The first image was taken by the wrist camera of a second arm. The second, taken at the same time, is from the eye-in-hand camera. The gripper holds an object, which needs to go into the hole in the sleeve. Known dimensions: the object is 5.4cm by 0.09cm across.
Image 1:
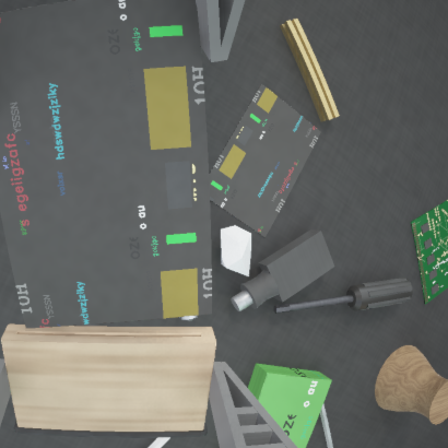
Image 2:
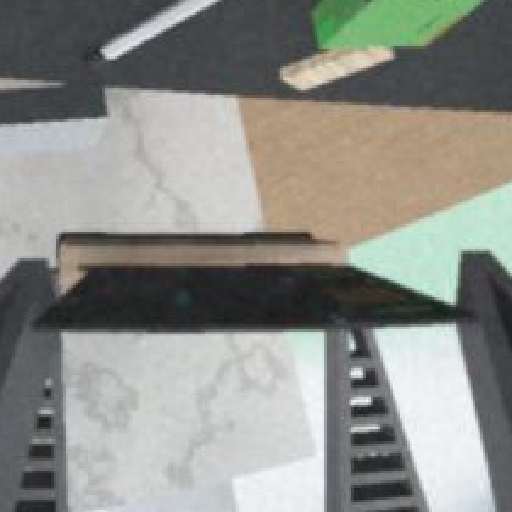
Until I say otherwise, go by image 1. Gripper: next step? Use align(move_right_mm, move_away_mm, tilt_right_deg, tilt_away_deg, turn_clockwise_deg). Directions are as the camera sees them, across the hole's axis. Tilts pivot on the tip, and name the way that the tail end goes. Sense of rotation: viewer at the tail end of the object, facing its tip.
align(-2.8, 0.1, 6, 0, 0)
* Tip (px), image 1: [117, 321]
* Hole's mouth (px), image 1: [108, 334]
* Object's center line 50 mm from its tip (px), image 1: [96, 143]
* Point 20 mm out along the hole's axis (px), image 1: [107, 271]
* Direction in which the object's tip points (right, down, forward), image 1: [0.09, 0.91, 0.40]
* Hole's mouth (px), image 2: [207, 267]
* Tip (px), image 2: [223, 268]
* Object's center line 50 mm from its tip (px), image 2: [240, 295]
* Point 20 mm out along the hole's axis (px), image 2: [222, 275]
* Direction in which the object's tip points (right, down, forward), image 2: [-0.13, 0.17, 0.98]
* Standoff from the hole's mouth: 4.4 mm
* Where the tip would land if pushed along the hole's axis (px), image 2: [220, 267]
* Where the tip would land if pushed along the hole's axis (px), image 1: [117, 334]
